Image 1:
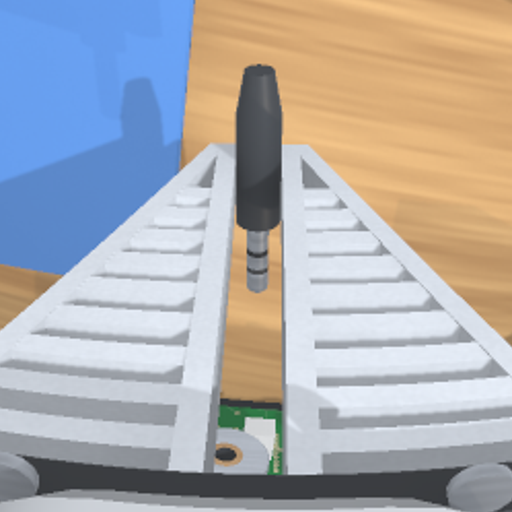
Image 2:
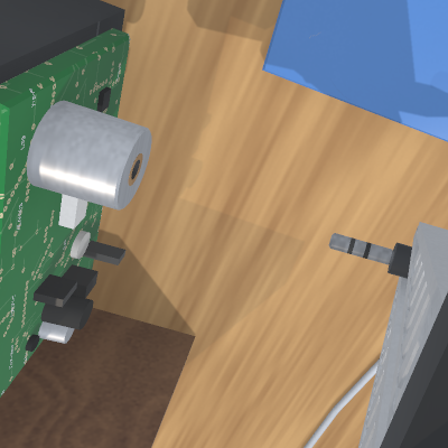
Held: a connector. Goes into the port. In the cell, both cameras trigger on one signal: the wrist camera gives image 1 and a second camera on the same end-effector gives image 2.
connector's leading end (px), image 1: (257, 288)
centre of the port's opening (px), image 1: (225, 454)
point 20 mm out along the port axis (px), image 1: (235, 377)
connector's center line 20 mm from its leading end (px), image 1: (258, 187)
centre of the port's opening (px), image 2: (135, 169)
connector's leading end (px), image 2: (330, 240)
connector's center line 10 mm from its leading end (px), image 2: (374, 252)
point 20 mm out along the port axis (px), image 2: (237, 201)
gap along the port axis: 41 mm
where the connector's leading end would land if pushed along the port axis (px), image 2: (132, 179)
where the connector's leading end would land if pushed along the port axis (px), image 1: (234, 458)
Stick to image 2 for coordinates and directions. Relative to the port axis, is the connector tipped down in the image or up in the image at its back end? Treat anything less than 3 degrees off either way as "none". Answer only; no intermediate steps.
none
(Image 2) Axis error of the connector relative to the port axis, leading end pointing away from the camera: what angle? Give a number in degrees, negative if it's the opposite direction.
8
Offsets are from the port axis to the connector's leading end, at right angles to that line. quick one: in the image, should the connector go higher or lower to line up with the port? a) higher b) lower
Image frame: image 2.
a
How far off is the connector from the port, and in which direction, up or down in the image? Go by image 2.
2 mm down
